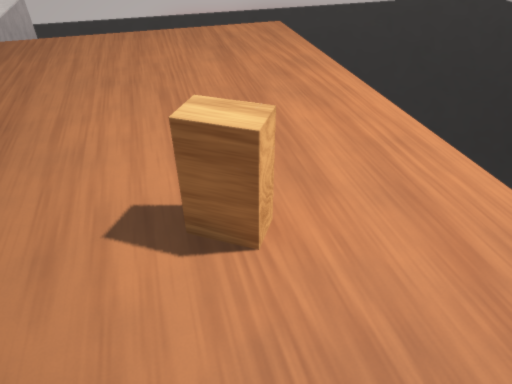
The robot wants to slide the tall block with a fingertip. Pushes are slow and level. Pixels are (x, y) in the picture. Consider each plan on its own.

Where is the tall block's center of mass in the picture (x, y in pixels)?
[227, 174]

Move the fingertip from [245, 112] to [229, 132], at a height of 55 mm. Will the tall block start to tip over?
Yes

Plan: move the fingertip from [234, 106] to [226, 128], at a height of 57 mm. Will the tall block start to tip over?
Yes
